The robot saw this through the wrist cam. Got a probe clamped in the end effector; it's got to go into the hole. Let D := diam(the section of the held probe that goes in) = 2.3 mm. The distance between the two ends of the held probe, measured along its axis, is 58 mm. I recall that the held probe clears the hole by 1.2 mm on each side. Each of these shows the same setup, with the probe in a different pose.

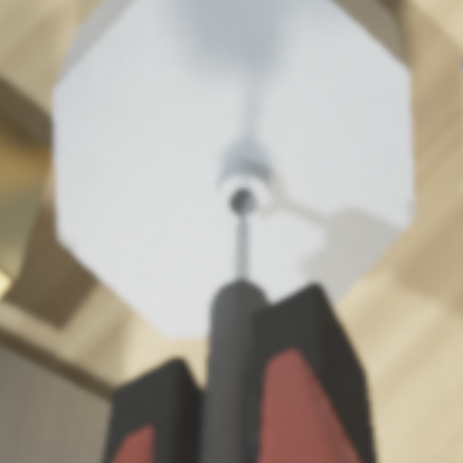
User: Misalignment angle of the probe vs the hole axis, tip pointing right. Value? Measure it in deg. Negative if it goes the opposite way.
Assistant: 0

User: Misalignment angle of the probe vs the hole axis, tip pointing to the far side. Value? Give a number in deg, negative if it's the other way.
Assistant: 0

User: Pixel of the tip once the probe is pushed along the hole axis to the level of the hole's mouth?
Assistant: [243, 202]

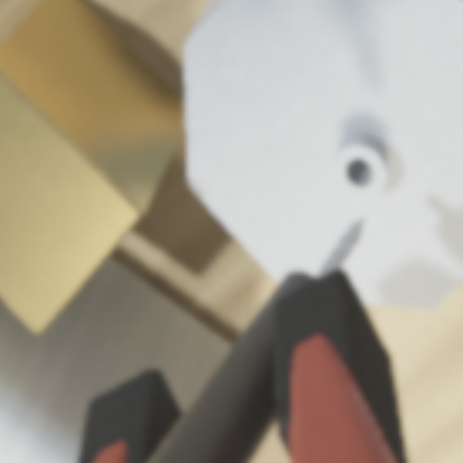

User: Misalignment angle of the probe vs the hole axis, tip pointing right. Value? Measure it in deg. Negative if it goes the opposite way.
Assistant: 18

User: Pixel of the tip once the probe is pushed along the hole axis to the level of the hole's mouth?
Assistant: [369, 178]
